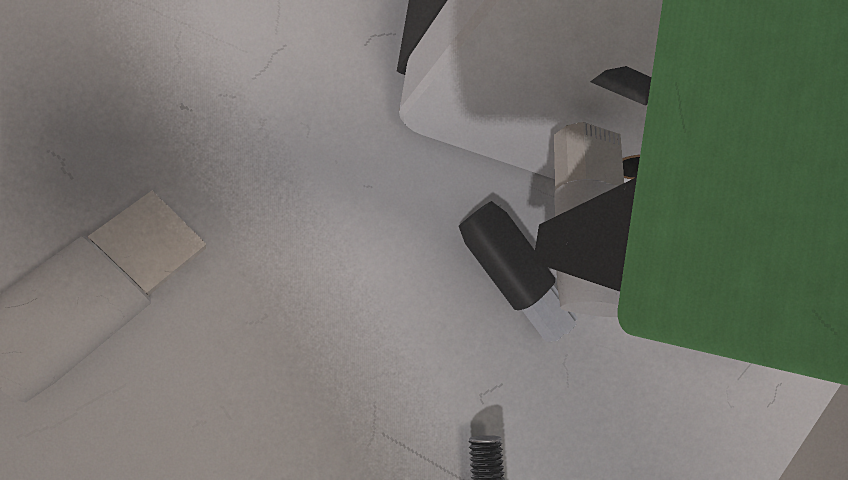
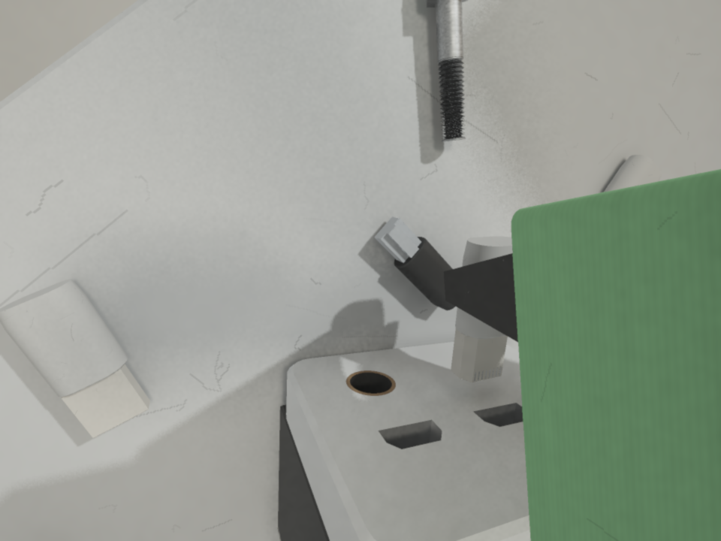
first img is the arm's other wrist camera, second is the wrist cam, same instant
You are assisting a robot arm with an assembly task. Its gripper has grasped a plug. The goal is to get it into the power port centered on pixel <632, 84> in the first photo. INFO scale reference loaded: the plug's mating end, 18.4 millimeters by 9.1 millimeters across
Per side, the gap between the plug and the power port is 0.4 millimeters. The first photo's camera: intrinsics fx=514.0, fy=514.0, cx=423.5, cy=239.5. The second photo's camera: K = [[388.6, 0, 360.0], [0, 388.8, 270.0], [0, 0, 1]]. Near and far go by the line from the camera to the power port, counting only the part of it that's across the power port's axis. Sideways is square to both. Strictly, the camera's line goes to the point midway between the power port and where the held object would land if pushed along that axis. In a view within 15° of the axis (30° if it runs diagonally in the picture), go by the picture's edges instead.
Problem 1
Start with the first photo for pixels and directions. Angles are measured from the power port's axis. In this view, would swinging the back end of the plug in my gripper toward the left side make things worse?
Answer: No
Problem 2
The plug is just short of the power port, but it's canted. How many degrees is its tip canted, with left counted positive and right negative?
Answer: +5°
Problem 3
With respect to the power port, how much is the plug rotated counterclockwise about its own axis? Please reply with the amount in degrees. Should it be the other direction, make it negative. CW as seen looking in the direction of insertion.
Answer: 0
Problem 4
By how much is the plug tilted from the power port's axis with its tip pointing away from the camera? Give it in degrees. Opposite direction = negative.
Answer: 0
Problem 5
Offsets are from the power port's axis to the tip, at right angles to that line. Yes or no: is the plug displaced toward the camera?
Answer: No
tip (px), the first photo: (590, 135)
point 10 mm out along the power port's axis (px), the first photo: (631, 118)
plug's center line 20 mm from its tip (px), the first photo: (594, 200)
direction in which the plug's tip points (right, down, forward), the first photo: [0.06, -0.94, 0.33]
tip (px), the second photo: (478, 373)
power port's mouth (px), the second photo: (505, 414)
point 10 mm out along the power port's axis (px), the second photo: (509, 387)
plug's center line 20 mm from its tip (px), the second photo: (485, 323)
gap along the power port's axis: 0.0076 m
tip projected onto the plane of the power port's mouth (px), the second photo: (476, 391)
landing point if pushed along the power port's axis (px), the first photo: (591, 111)
